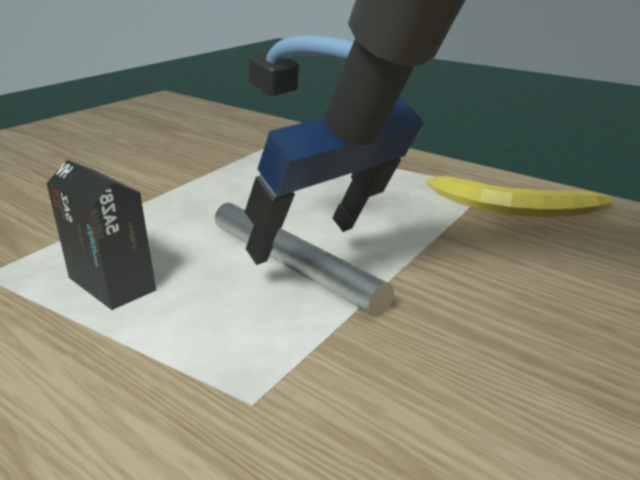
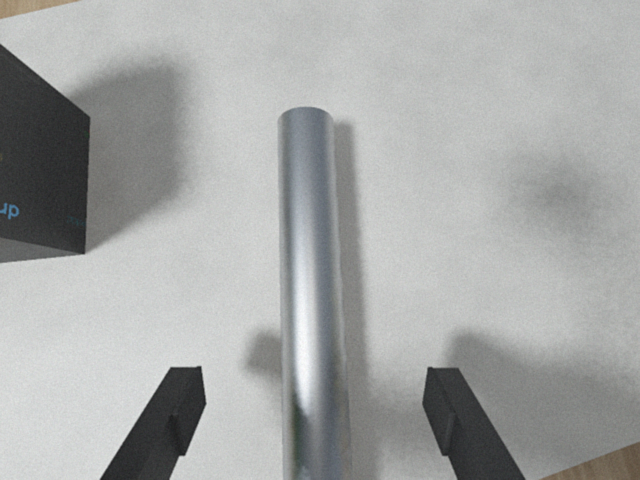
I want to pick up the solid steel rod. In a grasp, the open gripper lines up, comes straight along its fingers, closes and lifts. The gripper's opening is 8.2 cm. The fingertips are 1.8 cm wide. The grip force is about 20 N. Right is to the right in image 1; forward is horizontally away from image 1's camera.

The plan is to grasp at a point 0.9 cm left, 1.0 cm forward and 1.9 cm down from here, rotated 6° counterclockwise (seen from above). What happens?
It's held firmly, and lifts cleanly.
